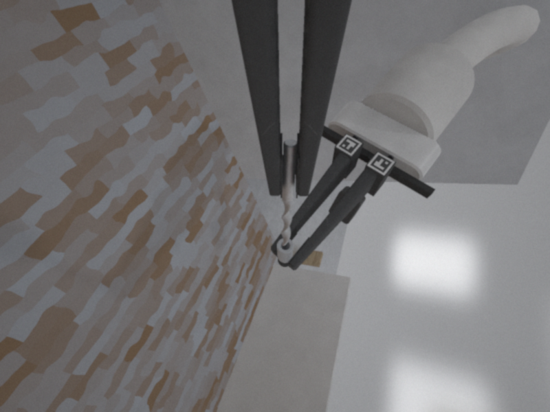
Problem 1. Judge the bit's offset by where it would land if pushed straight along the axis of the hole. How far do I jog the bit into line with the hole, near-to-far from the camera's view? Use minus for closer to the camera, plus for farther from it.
+2 mm
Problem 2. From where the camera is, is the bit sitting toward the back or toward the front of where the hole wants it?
front
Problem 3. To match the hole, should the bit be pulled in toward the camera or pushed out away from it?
Pushed out
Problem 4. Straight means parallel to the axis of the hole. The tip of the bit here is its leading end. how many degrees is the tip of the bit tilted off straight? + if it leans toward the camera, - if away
+10°
